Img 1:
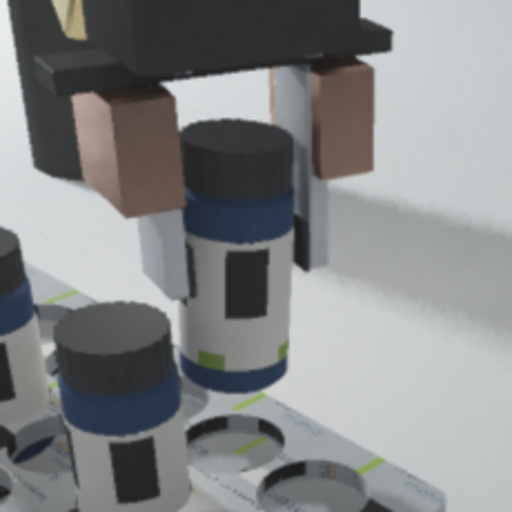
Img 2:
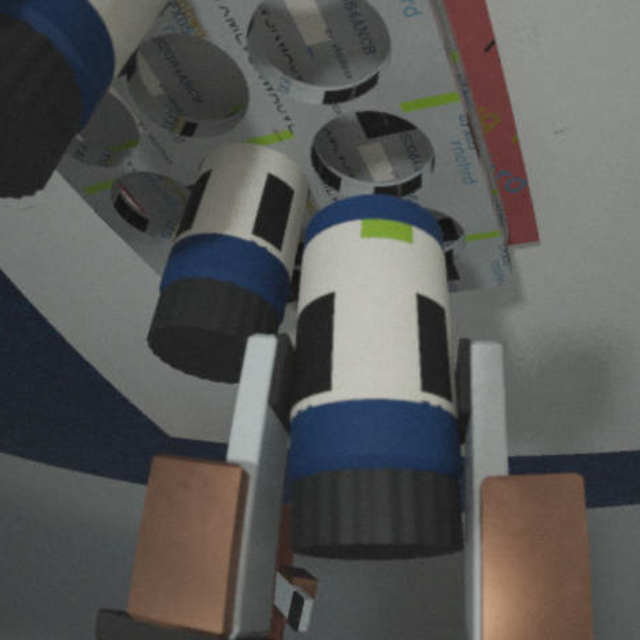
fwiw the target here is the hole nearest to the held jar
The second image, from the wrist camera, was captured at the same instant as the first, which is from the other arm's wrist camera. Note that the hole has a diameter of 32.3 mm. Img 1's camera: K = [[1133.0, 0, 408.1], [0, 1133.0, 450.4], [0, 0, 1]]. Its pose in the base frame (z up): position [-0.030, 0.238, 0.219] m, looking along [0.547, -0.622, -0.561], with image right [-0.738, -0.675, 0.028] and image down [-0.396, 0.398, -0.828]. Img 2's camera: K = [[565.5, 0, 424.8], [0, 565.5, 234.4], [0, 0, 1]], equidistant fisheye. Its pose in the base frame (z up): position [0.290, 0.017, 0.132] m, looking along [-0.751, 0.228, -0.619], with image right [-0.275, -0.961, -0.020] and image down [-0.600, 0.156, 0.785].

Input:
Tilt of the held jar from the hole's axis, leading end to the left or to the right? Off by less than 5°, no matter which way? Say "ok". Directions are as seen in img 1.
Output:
ok
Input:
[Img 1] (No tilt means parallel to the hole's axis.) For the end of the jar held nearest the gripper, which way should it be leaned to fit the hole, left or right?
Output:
left
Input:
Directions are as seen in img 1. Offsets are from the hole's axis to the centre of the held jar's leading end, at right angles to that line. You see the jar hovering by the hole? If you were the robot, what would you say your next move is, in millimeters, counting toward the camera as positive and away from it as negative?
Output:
+0.9 mm
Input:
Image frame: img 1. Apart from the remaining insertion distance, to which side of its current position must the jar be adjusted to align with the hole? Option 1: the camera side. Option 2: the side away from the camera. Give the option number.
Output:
1
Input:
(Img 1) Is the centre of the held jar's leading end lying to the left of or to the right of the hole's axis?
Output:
Right
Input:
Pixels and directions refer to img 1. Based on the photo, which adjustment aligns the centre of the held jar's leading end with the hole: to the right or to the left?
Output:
Left
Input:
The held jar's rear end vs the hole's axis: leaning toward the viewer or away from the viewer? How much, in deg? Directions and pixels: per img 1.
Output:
1° away
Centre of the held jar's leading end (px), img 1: (234, 371)
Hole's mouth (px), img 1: (231, 442)
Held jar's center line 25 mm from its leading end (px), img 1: (234, 292)
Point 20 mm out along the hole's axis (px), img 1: (227, 385)
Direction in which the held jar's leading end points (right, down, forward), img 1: [-0.09, 0.84, 0.53]
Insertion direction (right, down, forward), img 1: [-0.03, 0.83, 0.56]
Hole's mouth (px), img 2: (372, 159)
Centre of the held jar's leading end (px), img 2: (373, 233)
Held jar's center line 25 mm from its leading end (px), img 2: (373, 330)
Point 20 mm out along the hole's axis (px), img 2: (365, 219)
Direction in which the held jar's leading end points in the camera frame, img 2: [-0.05, -0.79, 0.61]
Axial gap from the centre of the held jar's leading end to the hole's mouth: 24.3 mm
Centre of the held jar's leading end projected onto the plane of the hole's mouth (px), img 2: (381, 159)
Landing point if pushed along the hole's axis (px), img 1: (238, 440)
